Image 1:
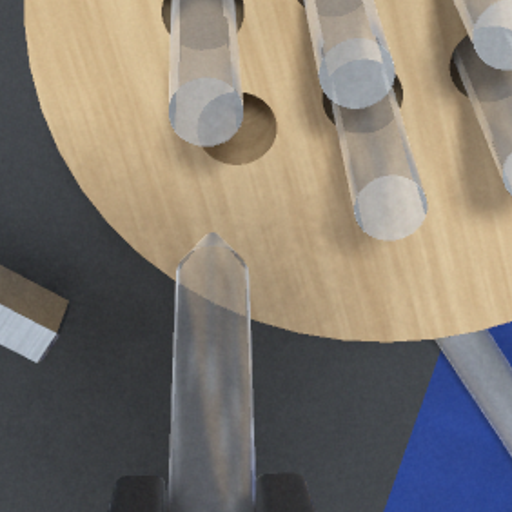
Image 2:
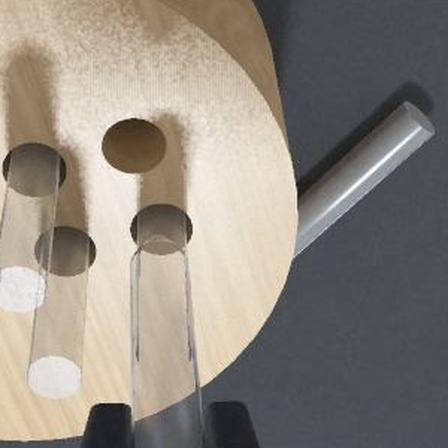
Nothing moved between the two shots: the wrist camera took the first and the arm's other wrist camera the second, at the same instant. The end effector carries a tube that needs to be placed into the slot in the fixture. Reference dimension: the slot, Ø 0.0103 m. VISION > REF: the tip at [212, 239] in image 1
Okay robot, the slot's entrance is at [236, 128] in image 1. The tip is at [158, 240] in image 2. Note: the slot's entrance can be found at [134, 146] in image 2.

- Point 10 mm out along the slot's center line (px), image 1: [239, 162]
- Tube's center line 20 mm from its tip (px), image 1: [212, 348]
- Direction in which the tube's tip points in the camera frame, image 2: [-0.02, -0.42, 0.91]
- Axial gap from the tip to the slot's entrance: 27.7 mm
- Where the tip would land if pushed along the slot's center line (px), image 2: [156, 138]
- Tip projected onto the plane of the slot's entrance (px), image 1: [209, 138]

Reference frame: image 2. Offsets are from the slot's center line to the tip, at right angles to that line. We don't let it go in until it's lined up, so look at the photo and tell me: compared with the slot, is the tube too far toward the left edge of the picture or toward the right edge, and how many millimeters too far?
Toward the right edge, 3.5 mm

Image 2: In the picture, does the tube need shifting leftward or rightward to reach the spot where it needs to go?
It needs shifting leftward.

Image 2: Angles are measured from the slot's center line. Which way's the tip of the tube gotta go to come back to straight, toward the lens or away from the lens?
Toward

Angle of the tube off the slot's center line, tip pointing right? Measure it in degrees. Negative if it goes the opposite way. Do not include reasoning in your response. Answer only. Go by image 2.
-1

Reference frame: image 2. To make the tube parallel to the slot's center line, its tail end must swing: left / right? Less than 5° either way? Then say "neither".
neither

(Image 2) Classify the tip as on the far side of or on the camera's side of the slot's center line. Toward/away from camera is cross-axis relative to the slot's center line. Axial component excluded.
Camera's side
